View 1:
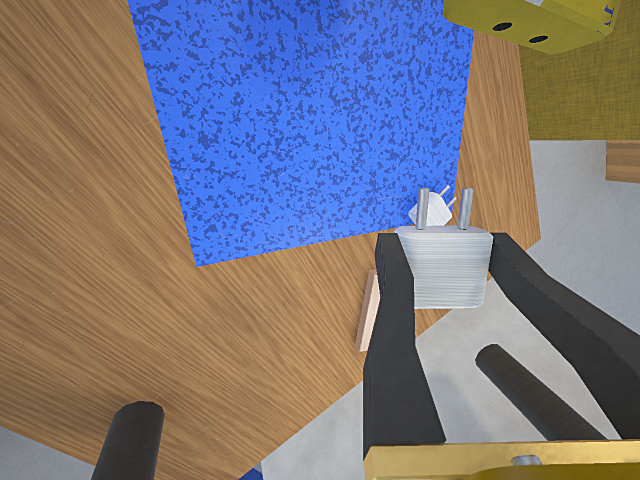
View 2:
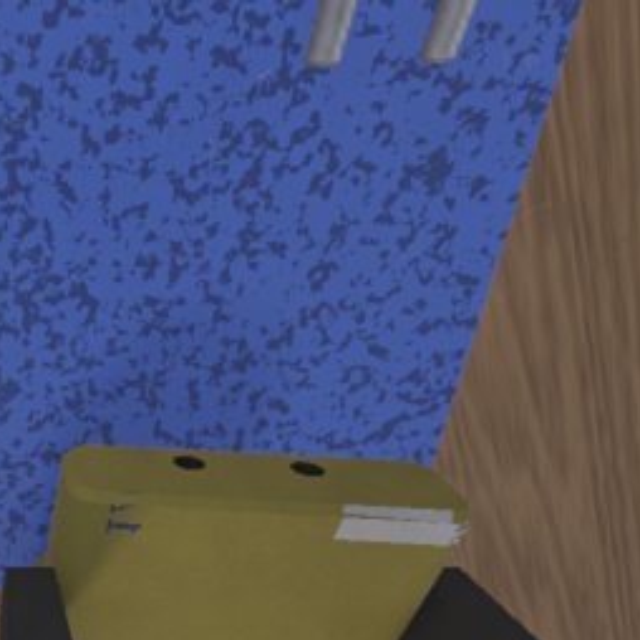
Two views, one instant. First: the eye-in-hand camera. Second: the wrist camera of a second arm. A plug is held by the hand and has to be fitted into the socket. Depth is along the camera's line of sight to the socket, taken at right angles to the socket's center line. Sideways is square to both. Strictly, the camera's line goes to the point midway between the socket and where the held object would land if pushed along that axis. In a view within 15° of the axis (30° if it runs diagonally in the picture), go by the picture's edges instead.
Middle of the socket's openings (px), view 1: [521, 33]
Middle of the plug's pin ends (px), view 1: [446, 188]
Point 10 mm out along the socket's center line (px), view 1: [515, 66]
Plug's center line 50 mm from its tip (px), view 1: [434, 295]
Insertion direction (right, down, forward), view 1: [0.03, -0.97, -0.24]
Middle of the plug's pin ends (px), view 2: [378, 64]
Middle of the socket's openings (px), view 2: [247, 465]
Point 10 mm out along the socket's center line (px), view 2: [268, 408]
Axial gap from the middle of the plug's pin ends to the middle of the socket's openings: 52.1 mm
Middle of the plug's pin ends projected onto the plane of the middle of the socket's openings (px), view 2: [253, 425]
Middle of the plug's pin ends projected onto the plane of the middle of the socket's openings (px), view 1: [464, 50]
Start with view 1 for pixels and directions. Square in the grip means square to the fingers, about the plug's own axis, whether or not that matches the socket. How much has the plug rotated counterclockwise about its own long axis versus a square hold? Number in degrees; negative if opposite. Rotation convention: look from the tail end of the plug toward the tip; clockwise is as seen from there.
0.0
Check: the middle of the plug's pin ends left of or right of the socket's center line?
Left
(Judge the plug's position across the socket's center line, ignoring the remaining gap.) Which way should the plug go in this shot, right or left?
It should go right.
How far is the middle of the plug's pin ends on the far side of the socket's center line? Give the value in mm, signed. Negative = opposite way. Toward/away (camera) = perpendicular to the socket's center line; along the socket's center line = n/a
6.1
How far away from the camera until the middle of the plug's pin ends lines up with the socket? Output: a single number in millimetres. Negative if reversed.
-6.1
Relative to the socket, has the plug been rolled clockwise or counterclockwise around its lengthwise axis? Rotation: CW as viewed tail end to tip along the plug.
Counterclockwise
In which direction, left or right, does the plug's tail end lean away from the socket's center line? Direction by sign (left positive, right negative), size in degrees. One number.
-1.5
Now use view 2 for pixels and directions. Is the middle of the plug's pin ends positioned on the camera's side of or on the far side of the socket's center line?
Far side
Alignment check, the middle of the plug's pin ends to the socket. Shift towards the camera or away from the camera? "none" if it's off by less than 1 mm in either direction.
Towards
